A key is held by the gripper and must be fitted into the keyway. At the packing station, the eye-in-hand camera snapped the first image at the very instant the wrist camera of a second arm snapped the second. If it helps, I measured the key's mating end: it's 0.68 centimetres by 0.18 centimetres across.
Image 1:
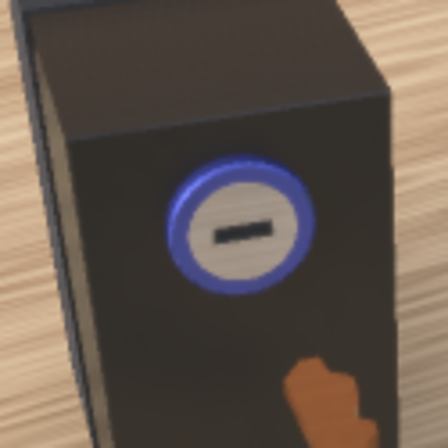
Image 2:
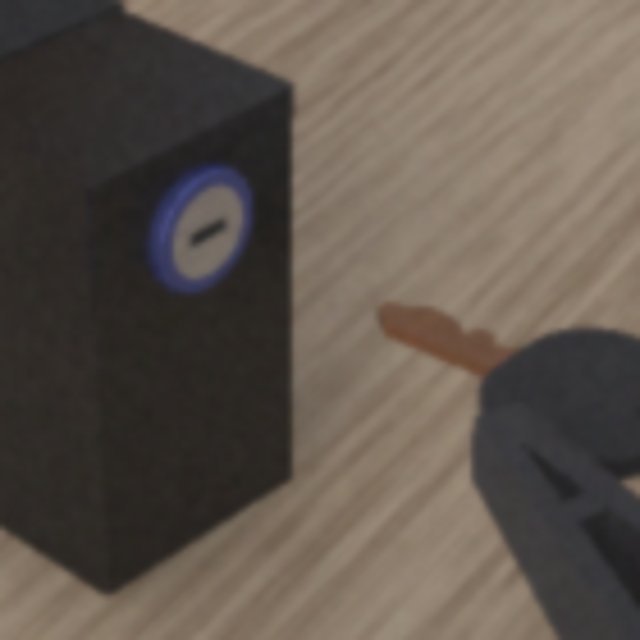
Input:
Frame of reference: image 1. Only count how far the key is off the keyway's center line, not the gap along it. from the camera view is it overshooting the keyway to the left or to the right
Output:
to the right

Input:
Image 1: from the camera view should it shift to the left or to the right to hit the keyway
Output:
to the left
